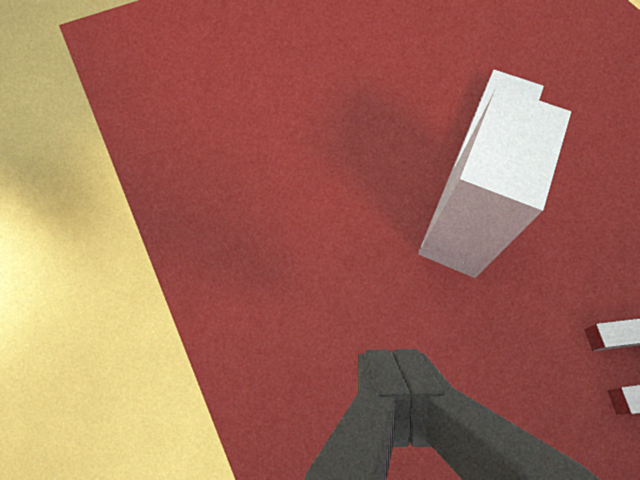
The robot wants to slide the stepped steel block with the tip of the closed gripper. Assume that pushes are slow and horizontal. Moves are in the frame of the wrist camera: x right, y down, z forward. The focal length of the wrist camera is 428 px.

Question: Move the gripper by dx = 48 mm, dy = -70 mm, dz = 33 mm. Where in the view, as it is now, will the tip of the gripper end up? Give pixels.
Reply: (499, 169)

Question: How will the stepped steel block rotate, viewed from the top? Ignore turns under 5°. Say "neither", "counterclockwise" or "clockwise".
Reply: neither

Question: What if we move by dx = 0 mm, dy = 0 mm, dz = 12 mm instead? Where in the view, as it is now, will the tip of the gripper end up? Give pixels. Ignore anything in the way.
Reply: (385, 361)

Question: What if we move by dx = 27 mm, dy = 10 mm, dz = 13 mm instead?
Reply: (464, 390)

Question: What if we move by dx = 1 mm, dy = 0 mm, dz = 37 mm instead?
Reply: (377, 343)

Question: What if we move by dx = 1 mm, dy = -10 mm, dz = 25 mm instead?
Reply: (381, 325)

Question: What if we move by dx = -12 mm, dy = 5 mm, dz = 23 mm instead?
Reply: (348, 364)

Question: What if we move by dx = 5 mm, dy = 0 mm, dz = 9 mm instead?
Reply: (401, 363)

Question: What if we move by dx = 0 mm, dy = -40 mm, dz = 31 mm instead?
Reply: (378, 245)

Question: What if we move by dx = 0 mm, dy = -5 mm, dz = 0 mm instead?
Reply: (391, 356)
